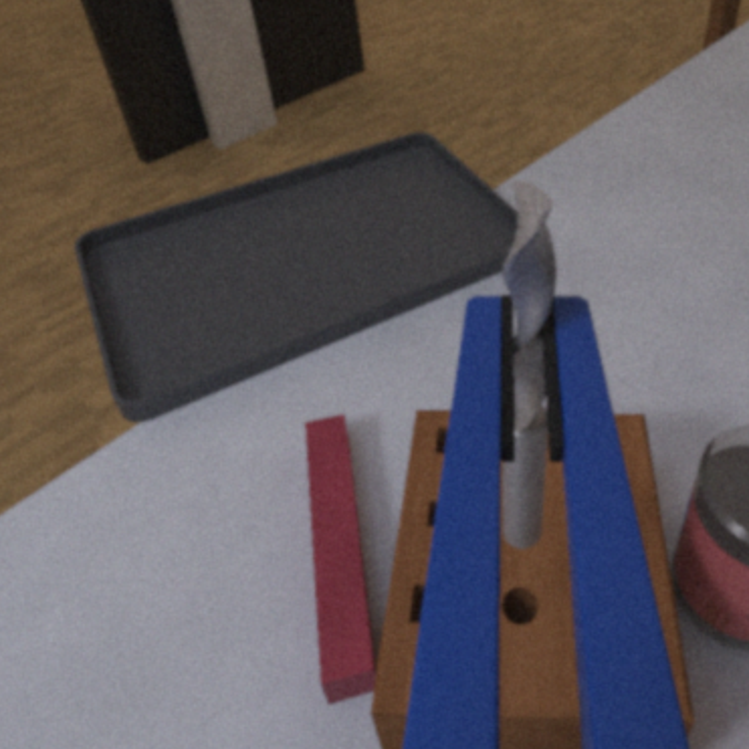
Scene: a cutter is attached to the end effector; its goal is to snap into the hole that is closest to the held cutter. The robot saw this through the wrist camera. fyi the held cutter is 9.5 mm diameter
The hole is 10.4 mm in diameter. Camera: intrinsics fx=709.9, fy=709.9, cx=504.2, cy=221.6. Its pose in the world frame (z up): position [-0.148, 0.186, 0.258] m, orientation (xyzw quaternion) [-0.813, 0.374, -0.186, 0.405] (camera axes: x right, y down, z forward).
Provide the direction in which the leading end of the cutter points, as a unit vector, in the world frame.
[0.00, 0.00, -1.00]

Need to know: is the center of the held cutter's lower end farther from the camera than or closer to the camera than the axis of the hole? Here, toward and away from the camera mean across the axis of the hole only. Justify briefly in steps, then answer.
Leading end at (522, 531), hole at (520, 605)
Gap along the axis ≈ 43.3 mm
Pushed straight in, it lands at (519, 614)
Its miss has a component of 9.0 px closer to the camera
Scale that way ≈ 3.69 px/mm
Offset = 9.0 / 3.69 = 2.4 mm
So: Closer

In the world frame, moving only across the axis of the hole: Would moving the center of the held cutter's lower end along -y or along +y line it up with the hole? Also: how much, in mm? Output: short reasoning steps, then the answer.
Move right ≈ 0.0 mm, along [0.62, -0.79, 0.00]
Move farther from the camera ≈ 2.5 mm, along [0.79, 0.62, 0.00]
y: 0.0 × -0.79 + 2.5 × 0.62 = 1.6 mm
So: 1.6 mm +y

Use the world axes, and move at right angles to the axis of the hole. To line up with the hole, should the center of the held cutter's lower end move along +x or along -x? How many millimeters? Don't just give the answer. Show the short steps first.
Move right ≈ 0.0 mm, along [0.62, -0.79, 0.00]
Move farther from the camera ≈ 2.5 mm, along [0.79, 0.62, 0.00]
x: 0.0 × 0.62 + 2.5 × 0.79 = 2.0 mm
So: 2.0 mm +x

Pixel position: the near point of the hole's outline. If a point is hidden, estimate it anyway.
(519, 624)

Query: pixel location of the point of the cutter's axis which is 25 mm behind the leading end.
(523, 471)

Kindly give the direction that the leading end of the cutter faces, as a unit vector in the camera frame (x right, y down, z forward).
[0.00, 0.80, 0.60]
